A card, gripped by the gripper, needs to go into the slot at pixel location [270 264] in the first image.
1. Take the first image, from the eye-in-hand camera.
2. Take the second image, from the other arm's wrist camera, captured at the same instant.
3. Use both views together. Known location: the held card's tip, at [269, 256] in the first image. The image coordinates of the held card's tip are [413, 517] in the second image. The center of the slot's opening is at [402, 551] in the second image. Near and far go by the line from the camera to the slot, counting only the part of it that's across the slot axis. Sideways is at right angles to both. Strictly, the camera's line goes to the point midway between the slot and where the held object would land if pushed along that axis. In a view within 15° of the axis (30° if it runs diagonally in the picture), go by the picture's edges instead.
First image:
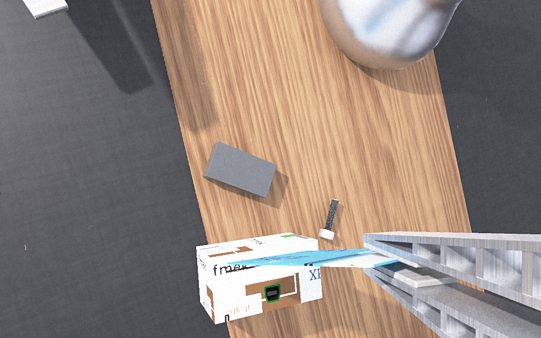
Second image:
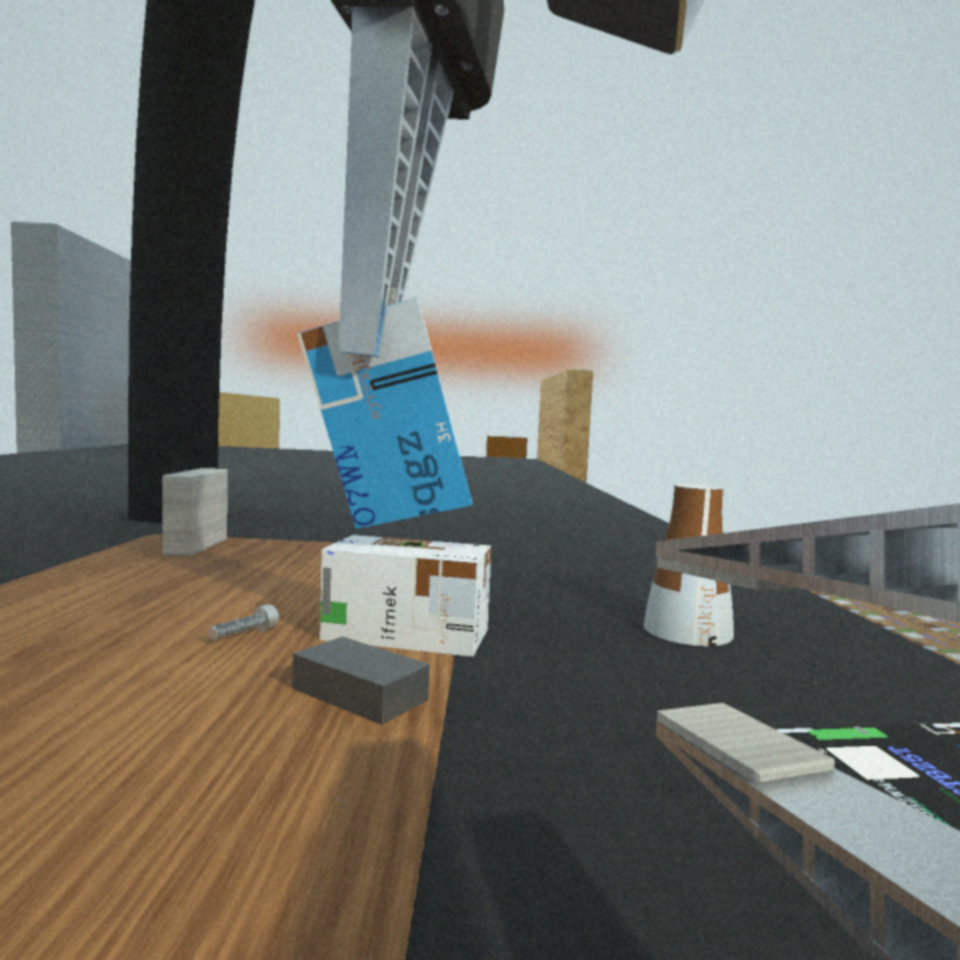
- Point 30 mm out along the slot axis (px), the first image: [293, 275]
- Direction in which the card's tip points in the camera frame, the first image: [-0.61, 0.21, 0.76]
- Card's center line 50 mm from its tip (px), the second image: [380, 402]
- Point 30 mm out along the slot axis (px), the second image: [404, 483]
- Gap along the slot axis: 17.0 mm
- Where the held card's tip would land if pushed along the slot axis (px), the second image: [411, 556]
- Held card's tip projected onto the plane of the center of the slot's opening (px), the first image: [258, 251]
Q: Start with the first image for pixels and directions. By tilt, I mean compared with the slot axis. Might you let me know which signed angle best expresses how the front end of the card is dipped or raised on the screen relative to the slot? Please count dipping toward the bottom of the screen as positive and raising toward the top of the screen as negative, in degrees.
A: +15°
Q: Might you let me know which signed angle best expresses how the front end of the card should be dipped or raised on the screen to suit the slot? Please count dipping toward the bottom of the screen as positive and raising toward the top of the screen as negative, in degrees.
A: -15°
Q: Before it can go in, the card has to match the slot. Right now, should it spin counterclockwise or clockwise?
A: counterclockwise
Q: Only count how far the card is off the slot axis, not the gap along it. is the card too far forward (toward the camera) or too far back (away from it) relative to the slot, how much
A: too far forward, 10.2 mm
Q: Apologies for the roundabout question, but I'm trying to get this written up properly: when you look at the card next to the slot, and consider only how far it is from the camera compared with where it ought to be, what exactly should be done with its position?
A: Move it farther from the camera
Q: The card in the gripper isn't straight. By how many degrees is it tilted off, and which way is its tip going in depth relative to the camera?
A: 9°, tip toward the camera
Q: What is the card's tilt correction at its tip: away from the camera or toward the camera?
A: The tip needs 9° away from the camera.
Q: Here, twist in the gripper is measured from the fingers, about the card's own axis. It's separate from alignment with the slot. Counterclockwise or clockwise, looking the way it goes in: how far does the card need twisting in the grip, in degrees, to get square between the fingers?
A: counterclockwise, 2 degrees
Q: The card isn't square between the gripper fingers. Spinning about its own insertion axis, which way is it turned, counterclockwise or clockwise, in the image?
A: clockwise
